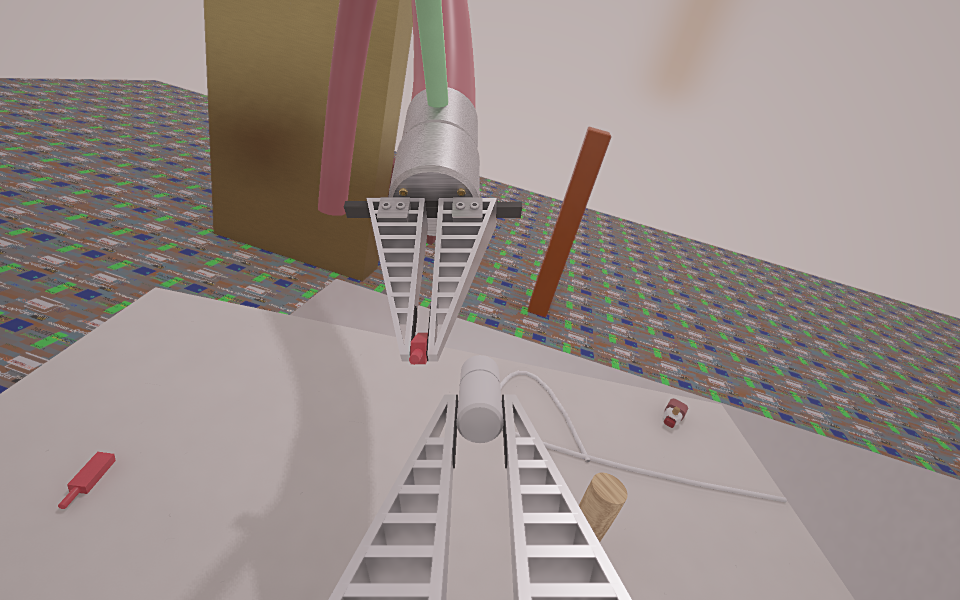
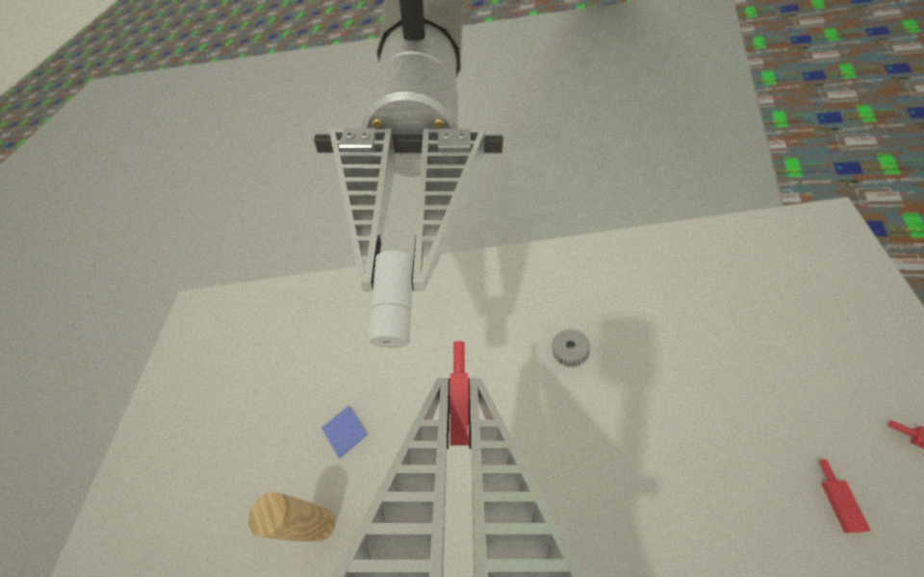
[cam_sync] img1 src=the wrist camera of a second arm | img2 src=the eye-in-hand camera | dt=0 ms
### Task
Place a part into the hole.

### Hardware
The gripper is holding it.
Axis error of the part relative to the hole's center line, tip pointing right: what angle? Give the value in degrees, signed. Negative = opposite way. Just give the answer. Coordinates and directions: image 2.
-1
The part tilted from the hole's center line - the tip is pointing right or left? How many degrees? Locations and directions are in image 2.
1 degree left
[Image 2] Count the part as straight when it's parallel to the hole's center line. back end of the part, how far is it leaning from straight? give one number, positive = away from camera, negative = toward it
+13°
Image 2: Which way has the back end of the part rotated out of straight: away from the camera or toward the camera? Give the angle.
Away from the camera, 13°
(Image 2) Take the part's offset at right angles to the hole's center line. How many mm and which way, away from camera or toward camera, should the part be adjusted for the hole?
7.6 mm away from the camera.
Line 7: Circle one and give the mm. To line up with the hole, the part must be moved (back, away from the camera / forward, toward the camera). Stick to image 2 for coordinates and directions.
Back, away from the camera, 7.6 mm
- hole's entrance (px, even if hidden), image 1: [479, 372]
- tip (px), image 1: [414, 359]
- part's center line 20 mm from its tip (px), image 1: [420, 349]
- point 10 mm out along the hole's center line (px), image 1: [479, 361]
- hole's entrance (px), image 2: [389, 342]
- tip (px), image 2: [458, 341]
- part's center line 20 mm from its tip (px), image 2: [459, 394]
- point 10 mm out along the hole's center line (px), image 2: [387, 367]
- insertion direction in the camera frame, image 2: [0.00, -0.91, 0.41]
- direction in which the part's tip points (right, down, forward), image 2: [0.00, -0.98, 0.20]
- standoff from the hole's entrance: 1.2 mm
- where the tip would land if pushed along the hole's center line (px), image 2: [458, 338]
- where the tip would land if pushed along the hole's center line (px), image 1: [413, 361]
